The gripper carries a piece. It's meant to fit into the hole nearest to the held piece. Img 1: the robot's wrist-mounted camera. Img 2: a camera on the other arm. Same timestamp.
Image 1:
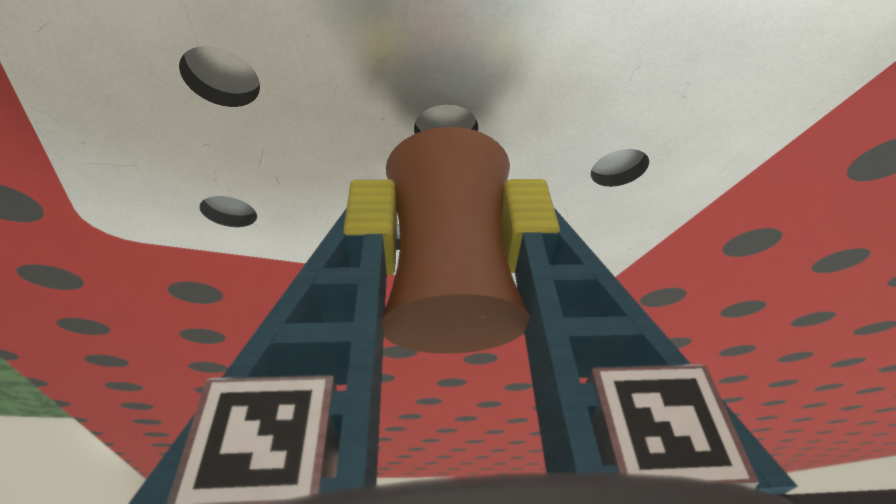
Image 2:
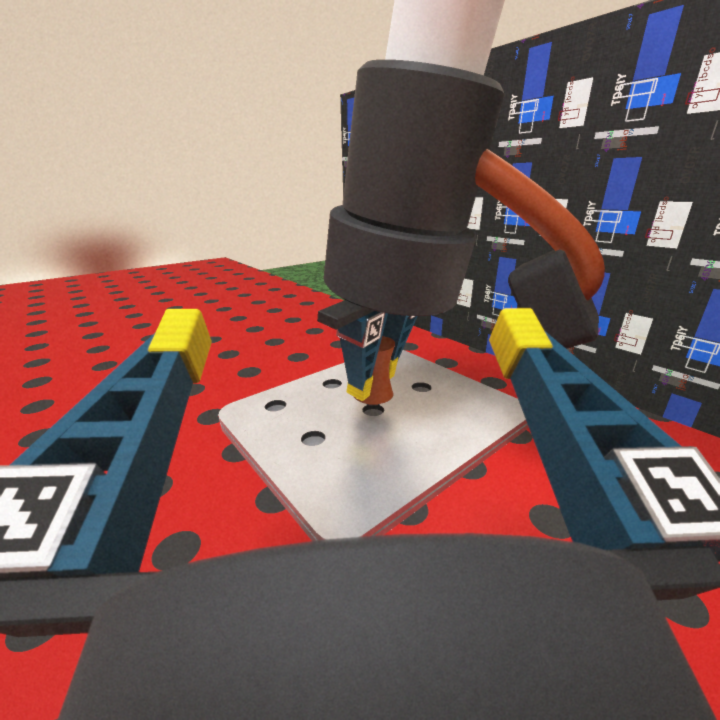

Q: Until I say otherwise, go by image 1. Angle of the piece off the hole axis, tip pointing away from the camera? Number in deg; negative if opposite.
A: 0.2

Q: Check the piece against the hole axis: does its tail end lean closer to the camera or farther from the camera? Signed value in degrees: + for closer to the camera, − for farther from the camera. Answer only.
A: 0.2

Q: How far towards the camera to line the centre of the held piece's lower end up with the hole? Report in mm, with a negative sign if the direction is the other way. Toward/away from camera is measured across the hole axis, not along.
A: 0.2
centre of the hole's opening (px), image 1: (446, 129)
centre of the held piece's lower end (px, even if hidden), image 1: (447, 152)
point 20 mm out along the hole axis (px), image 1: (449, 197)
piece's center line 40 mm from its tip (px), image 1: (454, 314)
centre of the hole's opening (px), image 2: (373, 409)
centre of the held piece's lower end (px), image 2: (373, 400)
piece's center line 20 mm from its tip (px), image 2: (373, 374)
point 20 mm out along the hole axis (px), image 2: (373, 384)
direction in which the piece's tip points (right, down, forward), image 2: [0.01, 0.90, 0.43]
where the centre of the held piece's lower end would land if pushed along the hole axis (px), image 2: (372, 409)
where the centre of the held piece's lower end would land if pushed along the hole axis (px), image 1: (446, 130)
